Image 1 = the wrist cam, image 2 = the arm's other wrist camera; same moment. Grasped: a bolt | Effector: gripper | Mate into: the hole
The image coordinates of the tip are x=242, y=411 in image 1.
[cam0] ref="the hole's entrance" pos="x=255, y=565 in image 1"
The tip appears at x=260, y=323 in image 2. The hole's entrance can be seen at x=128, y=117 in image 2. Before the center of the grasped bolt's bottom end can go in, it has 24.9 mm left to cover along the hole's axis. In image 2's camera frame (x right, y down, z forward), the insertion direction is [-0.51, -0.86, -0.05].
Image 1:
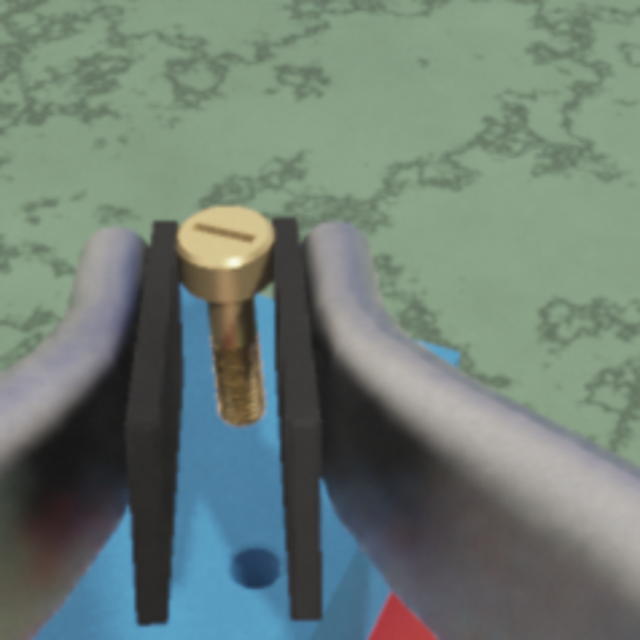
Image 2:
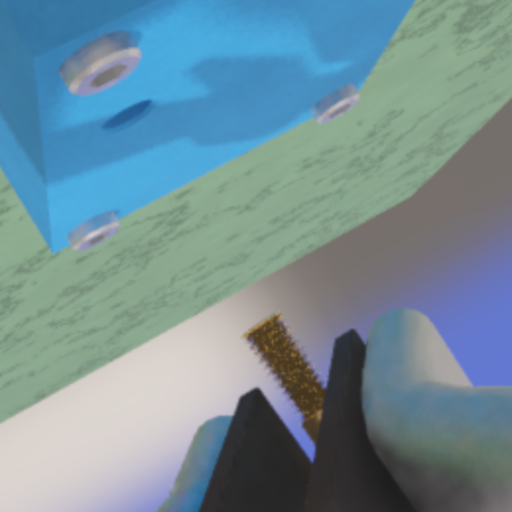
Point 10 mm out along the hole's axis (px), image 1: x=254, y=504
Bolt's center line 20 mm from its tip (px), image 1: x=226, y=258
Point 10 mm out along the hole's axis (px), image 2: x=179, y=202
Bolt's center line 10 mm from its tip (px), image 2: x=315, y=405
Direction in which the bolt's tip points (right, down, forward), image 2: [-0.56, -0.83, -0.05]
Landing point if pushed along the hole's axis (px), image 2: x=132, y=111
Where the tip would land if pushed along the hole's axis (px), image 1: x=247, y=572

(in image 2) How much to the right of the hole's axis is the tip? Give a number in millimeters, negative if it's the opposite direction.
0.7

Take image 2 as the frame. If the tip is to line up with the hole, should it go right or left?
Left

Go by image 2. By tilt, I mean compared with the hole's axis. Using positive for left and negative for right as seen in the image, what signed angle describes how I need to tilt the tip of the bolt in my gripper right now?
-3°

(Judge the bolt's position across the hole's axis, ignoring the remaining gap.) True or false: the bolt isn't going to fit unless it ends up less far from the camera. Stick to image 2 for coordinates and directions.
False

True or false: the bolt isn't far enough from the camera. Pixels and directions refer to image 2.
True
